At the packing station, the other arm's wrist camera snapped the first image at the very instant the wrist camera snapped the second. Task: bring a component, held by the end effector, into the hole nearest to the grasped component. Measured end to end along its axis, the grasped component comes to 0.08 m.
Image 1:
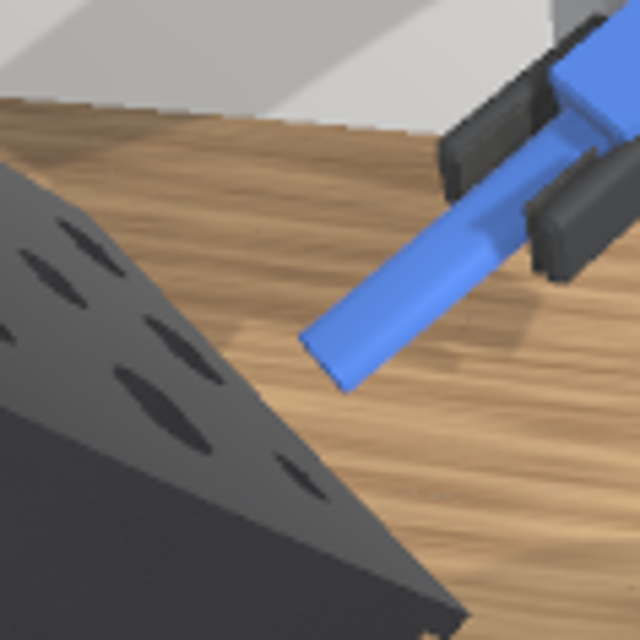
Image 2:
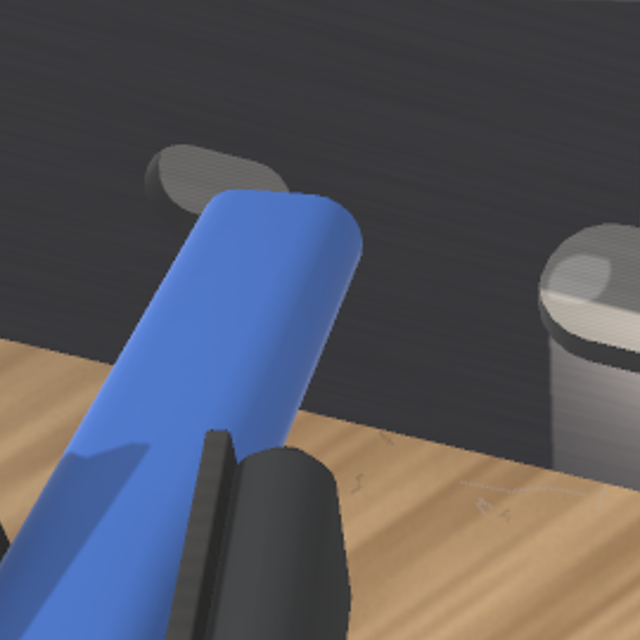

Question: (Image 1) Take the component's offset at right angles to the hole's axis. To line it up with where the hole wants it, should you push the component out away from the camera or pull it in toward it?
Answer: Pull in
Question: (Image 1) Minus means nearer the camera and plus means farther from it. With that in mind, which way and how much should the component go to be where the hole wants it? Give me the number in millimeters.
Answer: -2.8 mm
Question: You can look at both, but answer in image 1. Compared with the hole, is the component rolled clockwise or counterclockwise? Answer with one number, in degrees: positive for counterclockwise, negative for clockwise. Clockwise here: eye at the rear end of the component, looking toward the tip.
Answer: 13
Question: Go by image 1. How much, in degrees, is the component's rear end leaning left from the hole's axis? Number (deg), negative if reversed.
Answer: -13
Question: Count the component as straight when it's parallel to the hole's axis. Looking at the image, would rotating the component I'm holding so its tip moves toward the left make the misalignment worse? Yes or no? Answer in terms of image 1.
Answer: Yes
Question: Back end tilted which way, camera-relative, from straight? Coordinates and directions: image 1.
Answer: Away from the camera.
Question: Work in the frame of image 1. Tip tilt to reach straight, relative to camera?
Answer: 8° away from the camera.
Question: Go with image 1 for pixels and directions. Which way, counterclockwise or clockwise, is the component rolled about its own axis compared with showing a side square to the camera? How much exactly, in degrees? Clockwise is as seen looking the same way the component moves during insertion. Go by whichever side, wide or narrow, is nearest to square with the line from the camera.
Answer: Unclear from this view: probably between 57° clockwise and 25° clockwise. A closer look or another angle would help.
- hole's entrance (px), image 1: (301, 477)
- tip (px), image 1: (320, 366)
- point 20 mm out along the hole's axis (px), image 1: (380, 372)
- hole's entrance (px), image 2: (218, 196)
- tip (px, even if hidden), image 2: (283, 231)
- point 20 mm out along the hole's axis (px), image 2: (165, 271)
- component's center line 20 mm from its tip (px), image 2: (207, 388)
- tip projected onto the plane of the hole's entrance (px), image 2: (311, 179)
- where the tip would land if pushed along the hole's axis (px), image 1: (262, 443)
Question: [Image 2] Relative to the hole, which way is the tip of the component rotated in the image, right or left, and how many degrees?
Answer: Right, 7 degrees
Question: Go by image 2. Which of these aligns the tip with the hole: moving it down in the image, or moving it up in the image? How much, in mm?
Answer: 1.6 mm down
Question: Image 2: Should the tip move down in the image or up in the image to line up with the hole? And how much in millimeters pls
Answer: 1.6 mm down
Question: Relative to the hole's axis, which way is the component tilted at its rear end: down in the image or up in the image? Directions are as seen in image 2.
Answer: down
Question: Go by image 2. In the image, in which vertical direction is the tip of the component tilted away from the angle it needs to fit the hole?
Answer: Up
